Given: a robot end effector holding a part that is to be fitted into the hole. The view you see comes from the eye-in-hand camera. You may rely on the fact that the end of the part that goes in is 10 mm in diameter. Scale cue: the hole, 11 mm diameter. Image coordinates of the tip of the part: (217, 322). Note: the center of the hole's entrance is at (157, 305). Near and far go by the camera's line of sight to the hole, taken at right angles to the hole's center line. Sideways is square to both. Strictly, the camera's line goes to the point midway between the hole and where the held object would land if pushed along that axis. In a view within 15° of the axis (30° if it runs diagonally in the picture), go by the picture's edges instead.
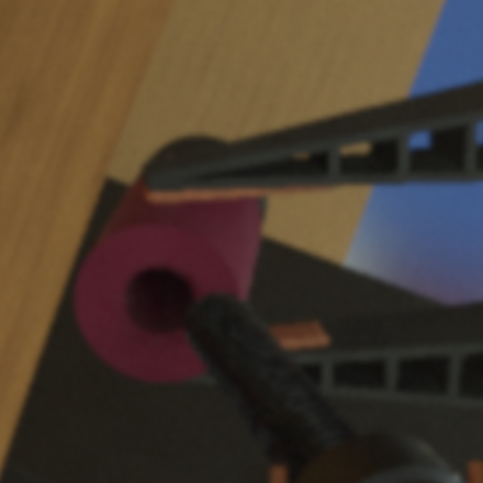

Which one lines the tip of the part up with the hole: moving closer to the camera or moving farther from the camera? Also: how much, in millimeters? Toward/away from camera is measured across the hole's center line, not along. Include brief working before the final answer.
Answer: Tip at (217, 322), hole at (157, 305)
Gap along the axis ≈ 8.8 mm
Pushed straight in, it lands at (223, 299)
Its miss has a component of 27.8 px closer to the camera
Scale that way ≈ 6.21 px/mm
Offset = 27.8 / 6.21 = 4.5 mm
Answer: farther, 4.5 mm
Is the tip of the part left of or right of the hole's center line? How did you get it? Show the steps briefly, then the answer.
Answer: Tip at (217, 322), hole at (157, 305)
Gap along the axis ≈ 8.8 mm
Pushed straight in, it lands at (223, 299)
Its miss has a component of 60.6 px right
Scale that way ≈ 6.76 px/mm
Offset = 60.6 / 6.76 = 9.0 mm
Answer: right
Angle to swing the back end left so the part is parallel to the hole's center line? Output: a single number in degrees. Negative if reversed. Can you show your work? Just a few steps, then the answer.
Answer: Tip at (217, 322)
30 mm back along its center line: (288, 415)
If it were straight, that would be at (189, 423)
The difference has a component of 90.9 px right
At about 8.42 px/mm, that's 90.9 / 8.42 = 10.8 mm
Its back end leans asin(10.8 / 30) = 21° that way, so its tip points left
Answer: 21
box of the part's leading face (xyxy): [184, 290, 249, 354]
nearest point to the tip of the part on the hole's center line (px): (147, 329)
